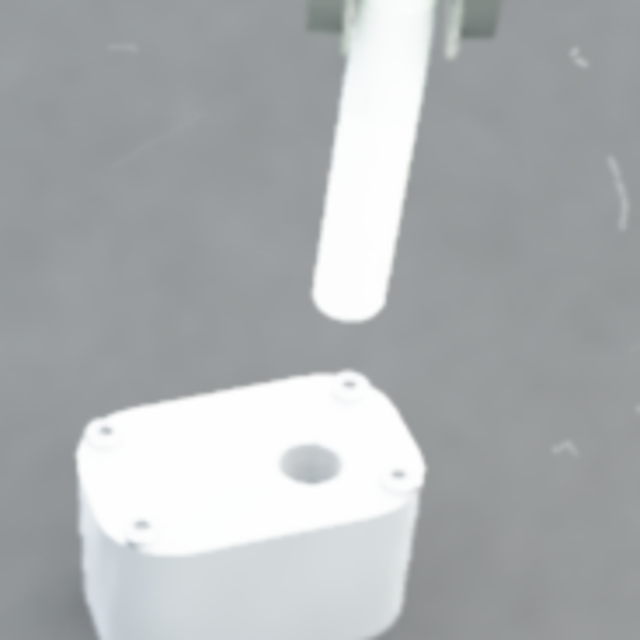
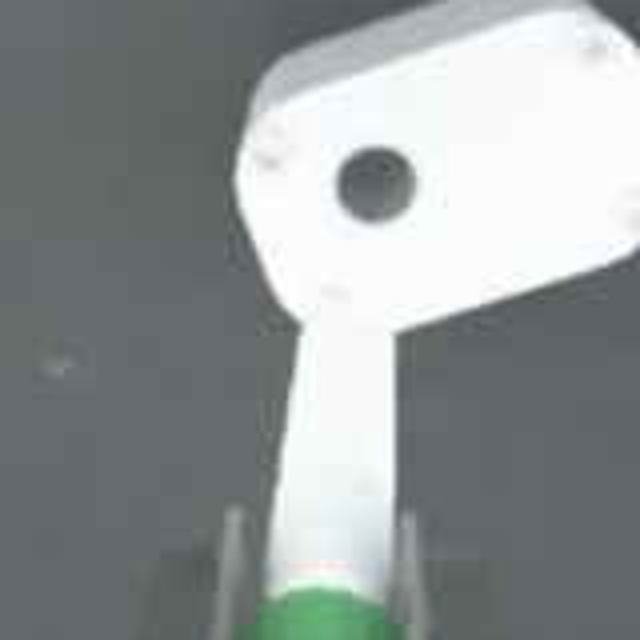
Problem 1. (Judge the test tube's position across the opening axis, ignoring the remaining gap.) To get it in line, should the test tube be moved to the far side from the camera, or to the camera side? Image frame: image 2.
To the camera side, 10.3 mm.
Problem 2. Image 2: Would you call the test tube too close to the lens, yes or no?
No
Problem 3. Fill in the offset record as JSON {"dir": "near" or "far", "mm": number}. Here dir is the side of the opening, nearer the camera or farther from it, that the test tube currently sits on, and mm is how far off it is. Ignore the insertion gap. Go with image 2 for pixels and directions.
{"dir": "far", "mm": 10.3}
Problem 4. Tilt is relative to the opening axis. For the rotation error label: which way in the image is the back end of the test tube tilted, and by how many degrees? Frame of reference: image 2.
Left, 3°
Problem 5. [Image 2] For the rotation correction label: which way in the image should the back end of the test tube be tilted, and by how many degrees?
Right, 3°
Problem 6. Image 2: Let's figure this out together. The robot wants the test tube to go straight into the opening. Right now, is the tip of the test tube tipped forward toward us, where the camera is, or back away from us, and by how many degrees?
Forward toward us, 3 degrees.
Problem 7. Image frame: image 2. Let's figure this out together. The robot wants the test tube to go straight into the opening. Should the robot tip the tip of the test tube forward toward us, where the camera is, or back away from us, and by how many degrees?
Back away from us, 3 degrees.
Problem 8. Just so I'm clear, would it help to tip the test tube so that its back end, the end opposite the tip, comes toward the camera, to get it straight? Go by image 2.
Yes
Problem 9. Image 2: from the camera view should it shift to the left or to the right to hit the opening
to the right
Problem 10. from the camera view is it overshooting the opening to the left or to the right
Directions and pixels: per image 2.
to the left
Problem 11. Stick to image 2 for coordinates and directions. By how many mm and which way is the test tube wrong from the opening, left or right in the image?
4.9 mm left
